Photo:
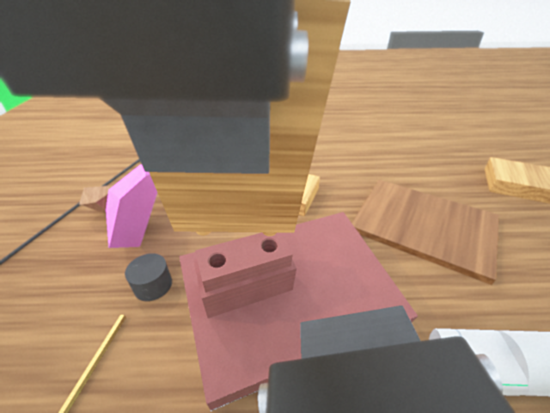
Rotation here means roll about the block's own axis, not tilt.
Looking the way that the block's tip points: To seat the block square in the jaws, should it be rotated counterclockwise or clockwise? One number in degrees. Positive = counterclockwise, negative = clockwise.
-2
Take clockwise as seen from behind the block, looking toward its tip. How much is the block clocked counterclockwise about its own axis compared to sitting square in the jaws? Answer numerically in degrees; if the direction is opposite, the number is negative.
2
